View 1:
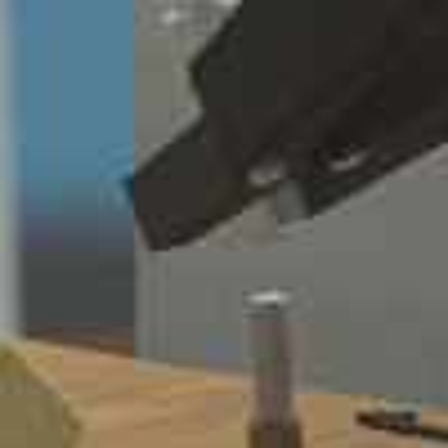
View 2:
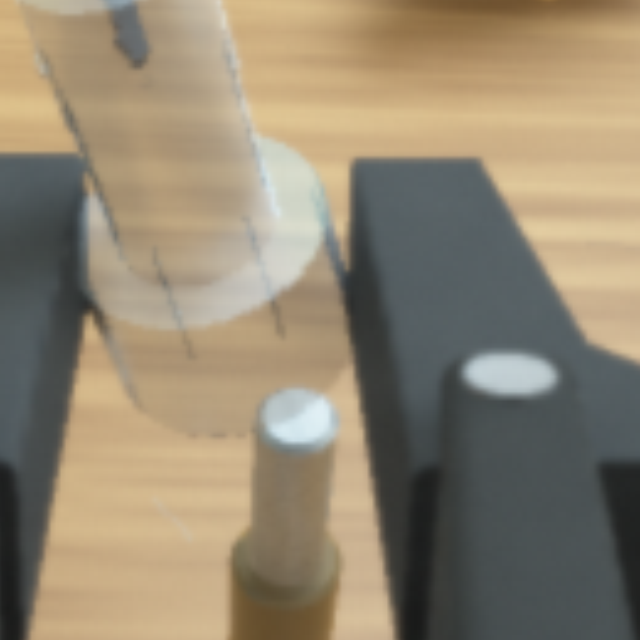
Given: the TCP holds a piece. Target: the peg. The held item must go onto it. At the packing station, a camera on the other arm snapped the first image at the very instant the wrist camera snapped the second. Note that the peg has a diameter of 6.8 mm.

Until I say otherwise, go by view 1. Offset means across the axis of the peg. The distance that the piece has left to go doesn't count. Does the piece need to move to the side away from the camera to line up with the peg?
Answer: Yes

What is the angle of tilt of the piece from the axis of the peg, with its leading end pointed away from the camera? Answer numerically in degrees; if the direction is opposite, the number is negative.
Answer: 8.6

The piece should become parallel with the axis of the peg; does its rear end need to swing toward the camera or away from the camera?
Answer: away
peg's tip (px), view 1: [269, 297]
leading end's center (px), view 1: [252, 231]
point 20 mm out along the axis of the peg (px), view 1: [263, 182]
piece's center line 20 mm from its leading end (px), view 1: [225, 115]
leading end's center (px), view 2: [235, 339]
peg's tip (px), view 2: [297, 415]
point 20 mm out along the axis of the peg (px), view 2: [308, 252]
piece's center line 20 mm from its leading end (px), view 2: [171, 151]
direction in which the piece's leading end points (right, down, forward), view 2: [0.23, 0.79, 0.58]
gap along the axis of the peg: 12.6 mm
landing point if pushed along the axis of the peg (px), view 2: [233, 437]
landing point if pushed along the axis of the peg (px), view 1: [256, 304]

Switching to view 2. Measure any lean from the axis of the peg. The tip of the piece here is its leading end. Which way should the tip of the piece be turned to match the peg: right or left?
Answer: Left

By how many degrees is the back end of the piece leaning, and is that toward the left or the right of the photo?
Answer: 13.2°, toward the left.

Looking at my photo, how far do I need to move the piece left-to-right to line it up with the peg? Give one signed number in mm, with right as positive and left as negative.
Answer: +5.0 mm

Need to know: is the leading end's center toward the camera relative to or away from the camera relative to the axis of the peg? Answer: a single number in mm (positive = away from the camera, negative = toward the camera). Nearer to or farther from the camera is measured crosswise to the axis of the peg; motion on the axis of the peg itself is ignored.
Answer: -2.4

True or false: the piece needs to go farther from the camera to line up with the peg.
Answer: True
